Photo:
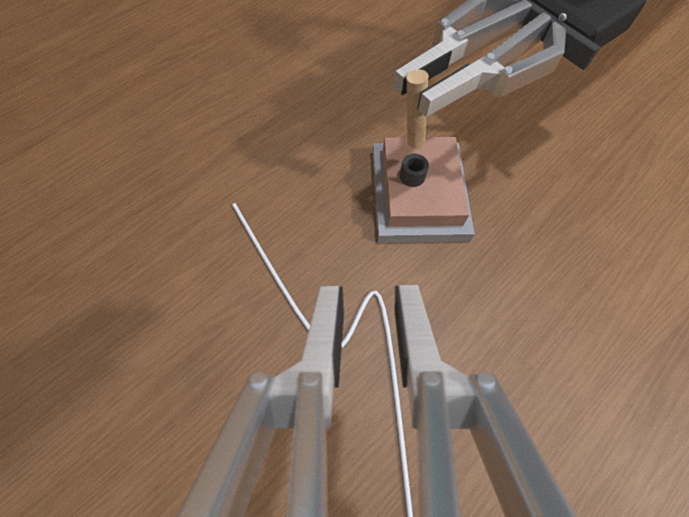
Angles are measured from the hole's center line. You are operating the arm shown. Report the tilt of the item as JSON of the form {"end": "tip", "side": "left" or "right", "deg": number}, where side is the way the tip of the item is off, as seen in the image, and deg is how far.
{"end": "tip", "side": "right", "deg": 9}

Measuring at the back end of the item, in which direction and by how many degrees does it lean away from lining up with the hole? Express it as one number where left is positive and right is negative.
+9°

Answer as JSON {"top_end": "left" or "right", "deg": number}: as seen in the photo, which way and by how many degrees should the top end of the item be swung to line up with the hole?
{"top_end": "right", "deg": 9}

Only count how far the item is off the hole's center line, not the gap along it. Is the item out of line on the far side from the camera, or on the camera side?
On the camera side, 5.5 mm.

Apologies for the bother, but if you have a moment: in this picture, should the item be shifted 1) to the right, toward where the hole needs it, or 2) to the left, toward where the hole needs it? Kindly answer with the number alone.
1

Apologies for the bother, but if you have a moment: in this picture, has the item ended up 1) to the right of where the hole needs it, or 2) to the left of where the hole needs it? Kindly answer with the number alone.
2
